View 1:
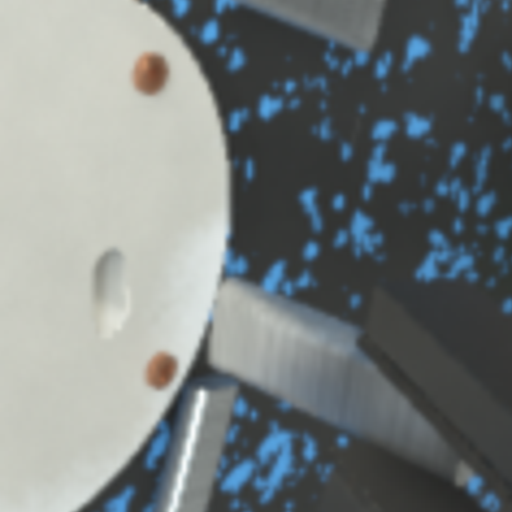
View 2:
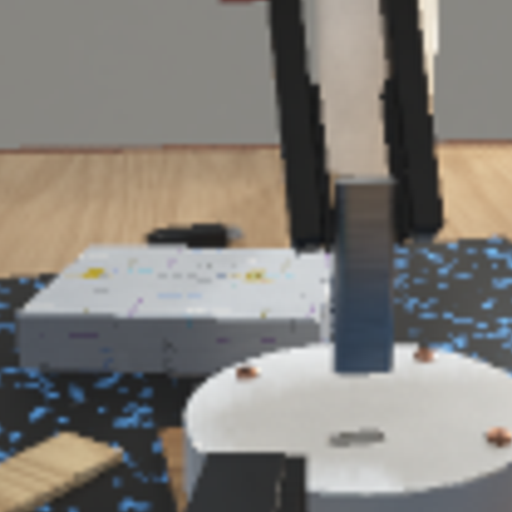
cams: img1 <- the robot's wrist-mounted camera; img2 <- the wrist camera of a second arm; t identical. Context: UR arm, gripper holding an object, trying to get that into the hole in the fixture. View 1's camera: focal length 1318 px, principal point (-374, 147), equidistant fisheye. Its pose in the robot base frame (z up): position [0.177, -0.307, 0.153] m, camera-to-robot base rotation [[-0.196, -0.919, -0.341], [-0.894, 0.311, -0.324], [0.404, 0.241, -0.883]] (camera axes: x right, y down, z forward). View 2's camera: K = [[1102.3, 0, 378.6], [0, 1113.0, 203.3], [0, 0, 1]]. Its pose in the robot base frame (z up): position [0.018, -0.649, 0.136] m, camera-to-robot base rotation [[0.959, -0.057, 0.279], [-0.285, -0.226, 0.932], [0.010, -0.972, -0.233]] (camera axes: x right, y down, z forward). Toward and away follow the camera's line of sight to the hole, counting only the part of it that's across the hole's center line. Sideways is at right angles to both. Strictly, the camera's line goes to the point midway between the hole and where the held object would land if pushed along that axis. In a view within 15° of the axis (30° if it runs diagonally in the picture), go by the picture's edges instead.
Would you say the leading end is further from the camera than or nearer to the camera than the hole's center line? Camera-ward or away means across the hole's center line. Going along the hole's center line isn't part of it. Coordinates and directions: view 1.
further

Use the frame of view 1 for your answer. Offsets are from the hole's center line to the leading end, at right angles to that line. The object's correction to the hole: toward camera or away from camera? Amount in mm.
Toward camera, 3.8 mm.

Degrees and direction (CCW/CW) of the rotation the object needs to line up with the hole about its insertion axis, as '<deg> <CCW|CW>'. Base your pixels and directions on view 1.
7 CCW

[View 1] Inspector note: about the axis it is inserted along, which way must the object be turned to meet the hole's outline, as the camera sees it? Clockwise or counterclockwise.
counterclockwise

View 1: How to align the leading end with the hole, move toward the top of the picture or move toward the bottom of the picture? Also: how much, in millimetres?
3.2 mm down

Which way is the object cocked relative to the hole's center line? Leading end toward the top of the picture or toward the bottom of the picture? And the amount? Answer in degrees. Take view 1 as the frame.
1 degree down
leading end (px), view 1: (225, 322)
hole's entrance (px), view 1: (110, 293)
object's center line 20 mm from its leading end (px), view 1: (336, 372)
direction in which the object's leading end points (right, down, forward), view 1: [-0.41, -0.23, 0.88]
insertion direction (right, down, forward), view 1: [-0.40, -0.24, 0.88]
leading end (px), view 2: (362, 368)
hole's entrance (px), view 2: (355, 438)
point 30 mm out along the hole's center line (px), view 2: (356, 313)
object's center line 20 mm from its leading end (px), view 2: (364, 282)
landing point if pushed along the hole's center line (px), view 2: (362, 447)
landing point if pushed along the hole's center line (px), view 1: (134, 280)

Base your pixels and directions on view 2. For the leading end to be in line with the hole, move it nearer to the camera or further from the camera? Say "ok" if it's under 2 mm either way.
further

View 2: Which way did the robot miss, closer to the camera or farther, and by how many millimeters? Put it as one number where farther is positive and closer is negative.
-4.8 mm
